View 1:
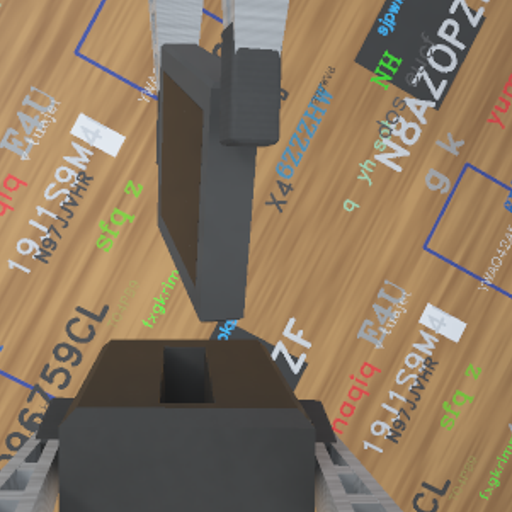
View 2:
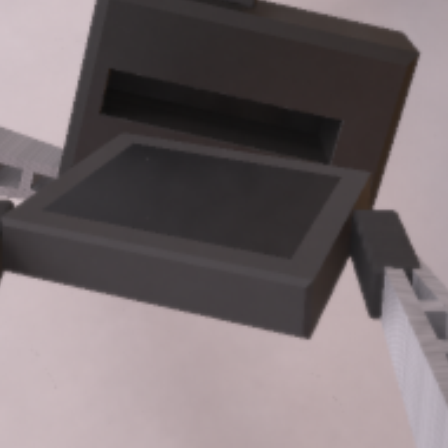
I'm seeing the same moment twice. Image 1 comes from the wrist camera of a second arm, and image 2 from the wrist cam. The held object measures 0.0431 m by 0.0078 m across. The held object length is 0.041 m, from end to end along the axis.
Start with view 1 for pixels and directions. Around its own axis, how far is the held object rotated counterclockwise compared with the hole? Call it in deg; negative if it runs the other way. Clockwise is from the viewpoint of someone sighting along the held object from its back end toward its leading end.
12
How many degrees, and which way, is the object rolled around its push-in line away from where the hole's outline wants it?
12° counterclockwise.
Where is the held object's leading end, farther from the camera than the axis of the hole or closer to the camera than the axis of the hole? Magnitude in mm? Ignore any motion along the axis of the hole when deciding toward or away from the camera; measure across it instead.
3.3 mm farther
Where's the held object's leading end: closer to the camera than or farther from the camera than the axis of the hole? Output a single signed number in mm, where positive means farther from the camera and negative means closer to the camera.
3.3
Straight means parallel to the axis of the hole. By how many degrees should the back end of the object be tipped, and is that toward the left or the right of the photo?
2°, toward the left.
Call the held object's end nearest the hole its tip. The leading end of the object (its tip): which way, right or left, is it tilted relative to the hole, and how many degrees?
Left, 2°
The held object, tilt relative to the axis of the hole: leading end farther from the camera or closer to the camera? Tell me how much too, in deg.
21° farther
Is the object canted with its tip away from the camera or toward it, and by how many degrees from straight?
Tip away from the camera, 21°
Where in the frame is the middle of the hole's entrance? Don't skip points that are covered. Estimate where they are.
[185, 370]
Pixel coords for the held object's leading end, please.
[194, 268]
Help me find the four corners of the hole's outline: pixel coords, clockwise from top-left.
[165, 346], [204, 346], [214, 402], [159, 402]
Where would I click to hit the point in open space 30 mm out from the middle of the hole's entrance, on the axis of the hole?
[186, 217]
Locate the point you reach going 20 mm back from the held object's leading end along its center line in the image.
[198, 173]
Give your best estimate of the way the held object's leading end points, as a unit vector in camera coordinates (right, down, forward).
[-0.03, 0.92, 0.40]
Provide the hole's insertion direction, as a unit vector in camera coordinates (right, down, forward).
[-0.01, 1.00, 0.05]
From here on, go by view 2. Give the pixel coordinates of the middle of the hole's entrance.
[221, 117]
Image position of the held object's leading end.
[241, 172]
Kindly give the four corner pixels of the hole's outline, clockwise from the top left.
[110, 69], [342, 121], [329, 165], [100, 114]
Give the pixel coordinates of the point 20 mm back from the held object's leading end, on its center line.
[200, 216]
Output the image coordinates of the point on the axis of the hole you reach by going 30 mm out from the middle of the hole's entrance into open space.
[227, 185]
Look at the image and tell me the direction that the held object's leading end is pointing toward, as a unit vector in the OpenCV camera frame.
[0.35, -0.16, 0.92]
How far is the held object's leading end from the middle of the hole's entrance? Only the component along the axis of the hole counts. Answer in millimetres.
19.7 mm
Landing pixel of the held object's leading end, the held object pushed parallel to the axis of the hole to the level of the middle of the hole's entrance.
[236, 129]
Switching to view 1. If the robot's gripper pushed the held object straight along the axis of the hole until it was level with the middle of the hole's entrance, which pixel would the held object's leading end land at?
[193, 366]
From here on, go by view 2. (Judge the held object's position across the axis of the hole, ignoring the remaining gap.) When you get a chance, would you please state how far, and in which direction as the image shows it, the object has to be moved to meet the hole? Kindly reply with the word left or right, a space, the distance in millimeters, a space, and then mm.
left 2.5 mm
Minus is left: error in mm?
2.5 mm
